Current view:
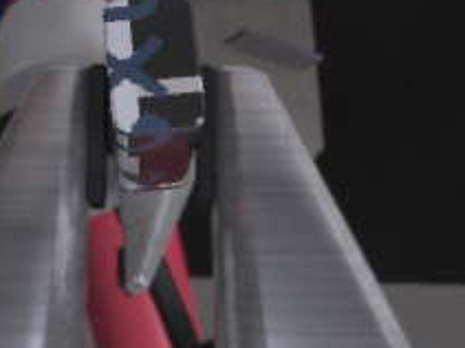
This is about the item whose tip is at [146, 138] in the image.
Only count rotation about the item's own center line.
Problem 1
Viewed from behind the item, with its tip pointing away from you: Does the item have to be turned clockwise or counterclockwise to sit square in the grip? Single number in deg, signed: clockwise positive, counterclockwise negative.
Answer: +6
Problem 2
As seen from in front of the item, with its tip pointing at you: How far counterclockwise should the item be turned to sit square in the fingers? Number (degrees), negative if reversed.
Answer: +6
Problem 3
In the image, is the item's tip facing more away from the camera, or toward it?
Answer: Away
